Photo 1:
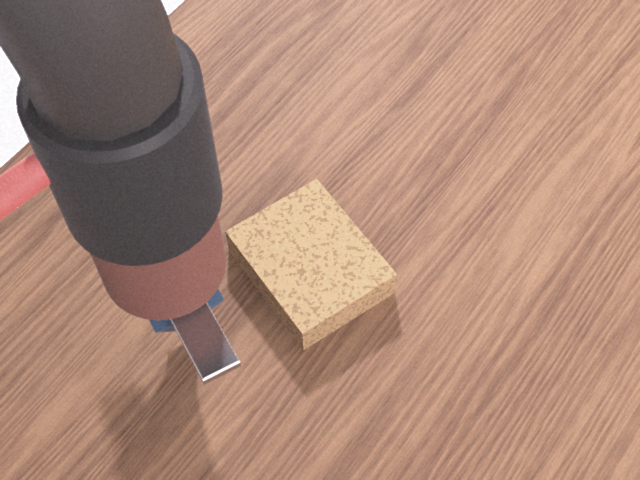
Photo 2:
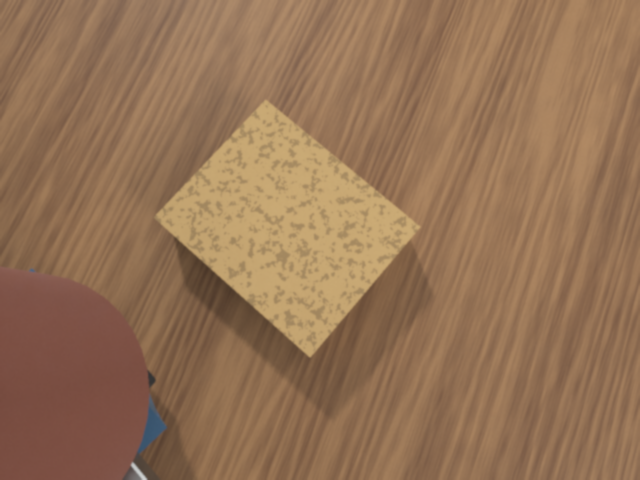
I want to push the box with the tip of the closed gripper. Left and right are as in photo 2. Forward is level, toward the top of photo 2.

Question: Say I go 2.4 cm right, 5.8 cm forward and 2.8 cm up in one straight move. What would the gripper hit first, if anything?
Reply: Nothing
